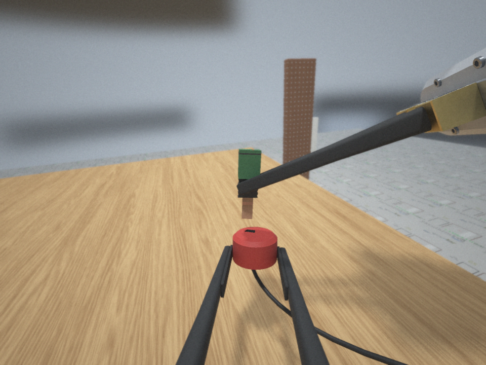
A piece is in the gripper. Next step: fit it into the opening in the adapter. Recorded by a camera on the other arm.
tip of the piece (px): (246, 217)
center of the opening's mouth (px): (250, 230)
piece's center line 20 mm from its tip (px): (247, 190)
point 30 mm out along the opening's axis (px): (250, 189)
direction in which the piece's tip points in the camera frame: [-0.04, 0.98, 0.20]
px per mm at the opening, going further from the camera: 0.6
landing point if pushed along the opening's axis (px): (246, 228)
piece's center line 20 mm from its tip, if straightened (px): (246, 190)
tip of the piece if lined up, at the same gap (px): (250, 219)
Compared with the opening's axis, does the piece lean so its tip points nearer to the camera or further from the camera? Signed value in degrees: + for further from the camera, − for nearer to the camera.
1
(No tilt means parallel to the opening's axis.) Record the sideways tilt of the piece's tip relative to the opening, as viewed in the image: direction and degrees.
Left, 2°
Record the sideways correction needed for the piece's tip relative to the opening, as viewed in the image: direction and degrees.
Right, 2°
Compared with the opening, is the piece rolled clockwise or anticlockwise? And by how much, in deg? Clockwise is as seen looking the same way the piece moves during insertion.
Can't tell exactly from this view: somewhere between 18 deg clockwise and 26 deg anticlockwise. A closer look or another angle would help.
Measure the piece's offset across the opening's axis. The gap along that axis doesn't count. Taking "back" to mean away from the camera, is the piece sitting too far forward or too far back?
too far back
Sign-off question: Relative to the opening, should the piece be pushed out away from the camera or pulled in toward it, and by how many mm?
In toward the camera, 3.7 mm
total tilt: 2 deg
